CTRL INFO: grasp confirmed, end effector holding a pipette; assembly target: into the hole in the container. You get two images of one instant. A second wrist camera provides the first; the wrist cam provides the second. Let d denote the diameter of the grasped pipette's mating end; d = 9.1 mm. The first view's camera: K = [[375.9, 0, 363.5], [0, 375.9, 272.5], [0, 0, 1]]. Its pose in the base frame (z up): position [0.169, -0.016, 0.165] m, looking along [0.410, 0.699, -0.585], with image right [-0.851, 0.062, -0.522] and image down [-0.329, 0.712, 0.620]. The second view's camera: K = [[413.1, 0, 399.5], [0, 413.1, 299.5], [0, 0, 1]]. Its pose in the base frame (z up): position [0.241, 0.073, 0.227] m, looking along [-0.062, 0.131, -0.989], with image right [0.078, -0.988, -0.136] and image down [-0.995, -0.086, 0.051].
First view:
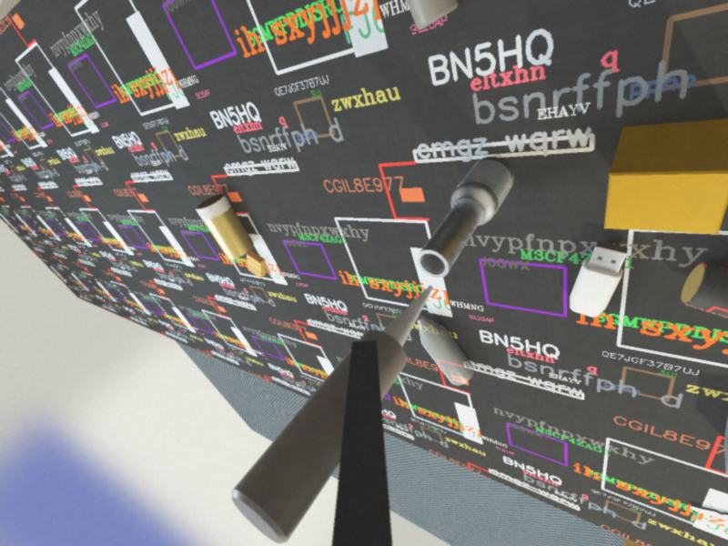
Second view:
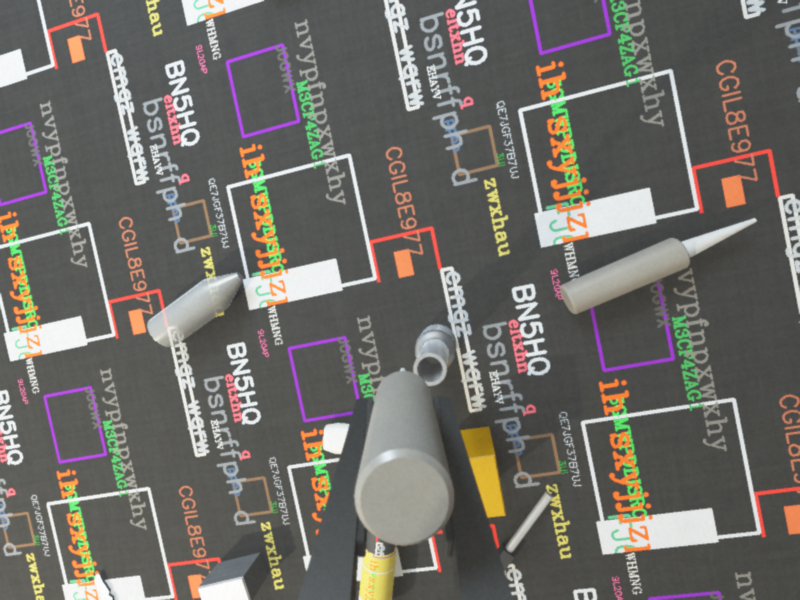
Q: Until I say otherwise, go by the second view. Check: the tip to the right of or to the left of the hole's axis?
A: left
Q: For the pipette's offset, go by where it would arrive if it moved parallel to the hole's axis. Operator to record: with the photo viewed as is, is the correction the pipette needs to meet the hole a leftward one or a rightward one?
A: Rightward
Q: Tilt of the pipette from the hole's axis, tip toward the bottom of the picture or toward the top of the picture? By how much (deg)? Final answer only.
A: 0°
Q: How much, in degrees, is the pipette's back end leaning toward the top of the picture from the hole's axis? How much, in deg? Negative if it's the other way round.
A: 0
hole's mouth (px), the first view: (432, 264)
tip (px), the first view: (431, 287)
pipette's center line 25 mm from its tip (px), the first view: (400, 327)
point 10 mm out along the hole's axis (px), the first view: (420, 281)
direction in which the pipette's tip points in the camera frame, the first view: [0.53, -0.52, 0.67]
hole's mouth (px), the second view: (429, 369)
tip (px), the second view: (403, 370)
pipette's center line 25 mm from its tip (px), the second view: (403, 387)
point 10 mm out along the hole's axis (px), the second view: (428, 375)
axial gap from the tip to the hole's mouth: 2 mm
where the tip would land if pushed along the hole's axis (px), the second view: (403, 369)
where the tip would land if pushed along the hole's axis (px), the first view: (432, 284)
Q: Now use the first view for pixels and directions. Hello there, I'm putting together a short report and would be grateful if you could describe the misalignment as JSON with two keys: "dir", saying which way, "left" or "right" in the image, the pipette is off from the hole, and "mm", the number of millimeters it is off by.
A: {"dir": "right", "mm": 4}
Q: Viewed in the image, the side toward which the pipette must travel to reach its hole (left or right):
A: Left
